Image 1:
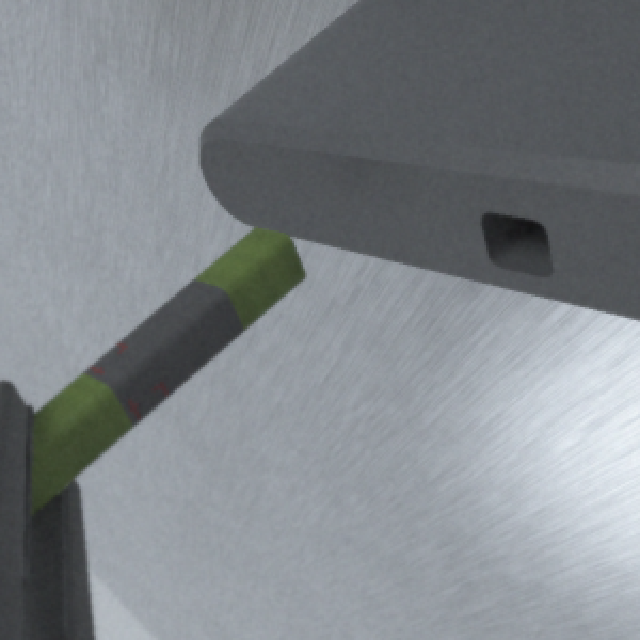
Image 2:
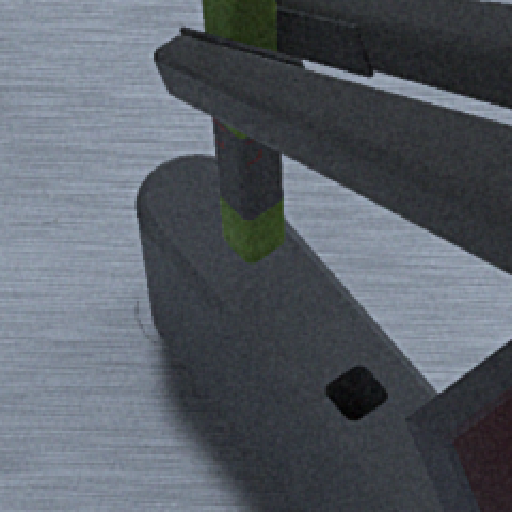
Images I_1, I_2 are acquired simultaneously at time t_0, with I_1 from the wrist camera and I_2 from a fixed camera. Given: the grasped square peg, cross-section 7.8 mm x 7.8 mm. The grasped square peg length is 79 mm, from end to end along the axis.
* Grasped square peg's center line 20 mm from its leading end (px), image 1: (173, 343)
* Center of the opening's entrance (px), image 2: (356, 393)
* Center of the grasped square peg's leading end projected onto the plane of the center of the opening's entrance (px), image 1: (331, 207)
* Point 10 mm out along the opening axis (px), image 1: (459, 298)
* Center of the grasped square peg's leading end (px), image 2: (254, 238)
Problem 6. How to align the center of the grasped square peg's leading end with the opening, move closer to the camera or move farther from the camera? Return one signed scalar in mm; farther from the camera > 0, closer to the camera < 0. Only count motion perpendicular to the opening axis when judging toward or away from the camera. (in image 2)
-22
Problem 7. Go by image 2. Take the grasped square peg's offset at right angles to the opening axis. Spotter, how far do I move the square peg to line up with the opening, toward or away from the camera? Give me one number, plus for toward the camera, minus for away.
+22 mm
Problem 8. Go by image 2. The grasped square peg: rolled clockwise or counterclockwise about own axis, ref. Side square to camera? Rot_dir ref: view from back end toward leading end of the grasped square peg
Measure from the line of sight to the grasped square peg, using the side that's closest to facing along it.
Counterclockwise
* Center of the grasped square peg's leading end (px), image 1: (280, 252)
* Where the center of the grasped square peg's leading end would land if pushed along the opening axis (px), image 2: (256, 274)
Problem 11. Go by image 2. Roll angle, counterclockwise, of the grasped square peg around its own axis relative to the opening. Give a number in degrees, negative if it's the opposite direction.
3
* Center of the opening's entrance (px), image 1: (516, 244)
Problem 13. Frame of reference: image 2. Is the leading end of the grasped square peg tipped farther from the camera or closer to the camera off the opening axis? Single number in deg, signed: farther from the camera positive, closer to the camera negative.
-1
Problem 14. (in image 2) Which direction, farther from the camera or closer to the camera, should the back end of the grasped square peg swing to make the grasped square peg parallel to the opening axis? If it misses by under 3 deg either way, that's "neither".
neither
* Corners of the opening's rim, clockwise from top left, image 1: (478, 210), (545, 221), (555, 280), (490, 265)
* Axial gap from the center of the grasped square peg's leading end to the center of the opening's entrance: 10 mm
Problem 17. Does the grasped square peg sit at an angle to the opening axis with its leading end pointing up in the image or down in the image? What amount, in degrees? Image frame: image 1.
1 deg down
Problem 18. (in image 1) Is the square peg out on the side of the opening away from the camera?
Yes
